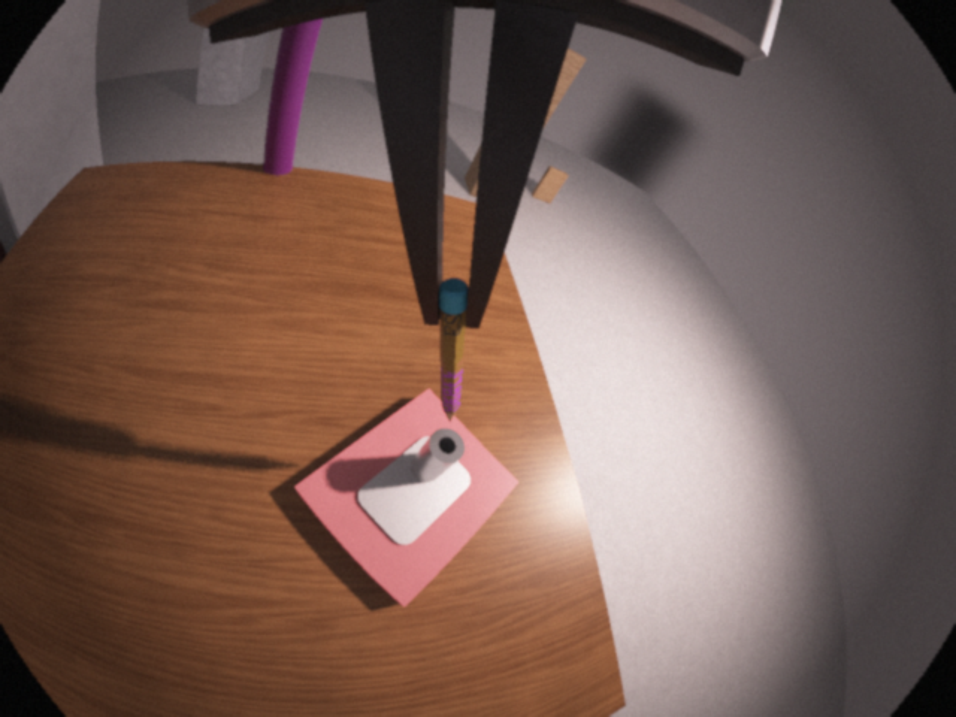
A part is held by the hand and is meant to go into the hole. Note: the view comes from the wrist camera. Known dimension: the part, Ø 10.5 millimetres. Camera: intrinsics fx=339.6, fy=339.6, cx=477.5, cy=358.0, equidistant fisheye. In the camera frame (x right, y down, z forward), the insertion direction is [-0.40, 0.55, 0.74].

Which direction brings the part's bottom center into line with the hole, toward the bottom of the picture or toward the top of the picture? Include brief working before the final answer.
Bottom at (449, 420), hole at (447, 445)
Gap along the axis ≈ 7.6 mm
Pushed straight in, it lands at (445, 425)
Its miss has a component of 19.2 px toward the top of the picture
Scale that way ≈ 1.49 px/mm
Offset = 19.2 / 1.49 = 12.9 mm
=> Down
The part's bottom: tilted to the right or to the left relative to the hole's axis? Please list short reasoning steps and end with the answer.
Bottom at (449, 420)
50 mm back along its center line: (451, 373)
If it were straight, that would be at (484, 379)
The difference has a component of 32.3 px to the left
At about 1.98 px/mm, that's 32.3 / 1.98 = 16.3 mm
Its back end leans asin(16.3 / 50) = 19° that way, so its bottom points to the right
=> Right
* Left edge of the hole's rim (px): (438, 443)
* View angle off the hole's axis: 28°
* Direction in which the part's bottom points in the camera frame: [-0.08, 0.61, 0.79]
